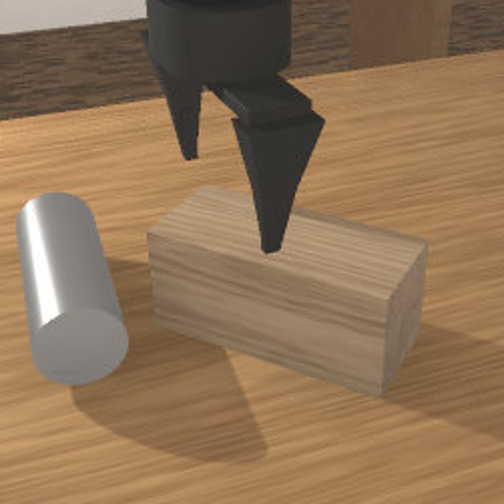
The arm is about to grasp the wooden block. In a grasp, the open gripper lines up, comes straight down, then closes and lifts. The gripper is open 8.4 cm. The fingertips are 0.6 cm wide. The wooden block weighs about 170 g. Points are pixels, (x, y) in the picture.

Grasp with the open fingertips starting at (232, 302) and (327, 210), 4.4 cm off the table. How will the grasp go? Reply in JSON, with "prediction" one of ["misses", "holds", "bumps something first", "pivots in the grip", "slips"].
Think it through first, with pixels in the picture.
Way in: clear.
The fingers overlap it by 0.7 cm from their tips.
Width at the pads: 4.8 cm
Once gripped, the pads press on it head-on.
Weight: about 170 g
Center of mass: (286, 284), 0.2 cm horizontally from the middle of where it's gripped
The pads can hold that.
Answer: {"prediction": "holds"}
